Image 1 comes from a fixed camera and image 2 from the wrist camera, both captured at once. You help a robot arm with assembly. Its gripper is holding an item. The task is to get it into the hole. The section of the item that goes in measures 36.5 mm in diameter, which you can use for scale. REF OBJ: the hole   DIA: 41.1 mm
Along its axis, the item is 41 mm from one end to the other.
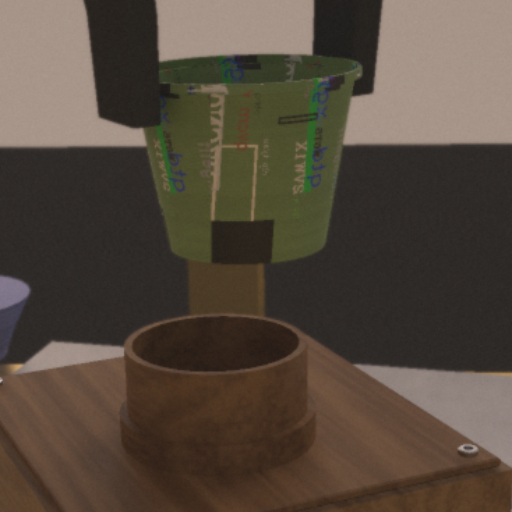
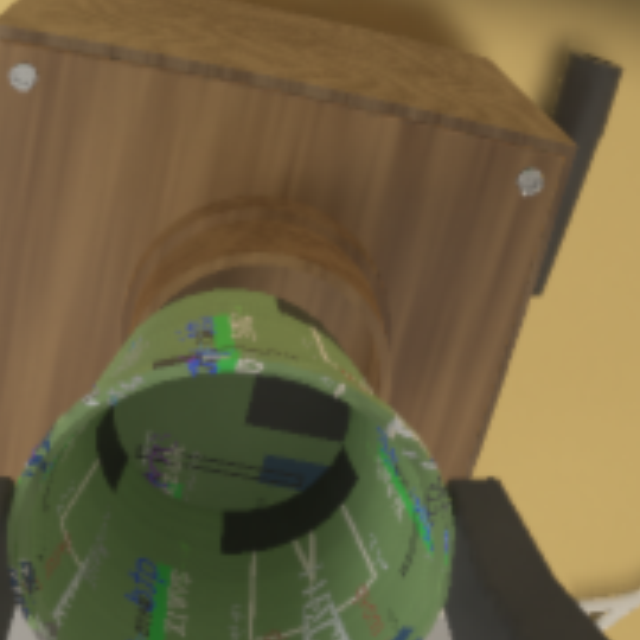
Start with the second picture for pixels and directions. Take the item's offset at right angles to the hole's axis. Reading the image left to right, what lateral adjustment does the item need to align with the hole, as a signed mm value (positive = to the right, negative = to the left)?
+4 mm
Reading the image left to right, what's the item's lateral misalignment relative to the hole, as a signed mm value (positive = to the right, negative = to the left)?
-4 mm
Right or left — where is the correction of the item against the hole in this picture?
Right
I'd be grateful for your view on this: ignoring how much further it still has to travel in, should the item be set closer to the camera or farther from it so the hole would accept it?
farther
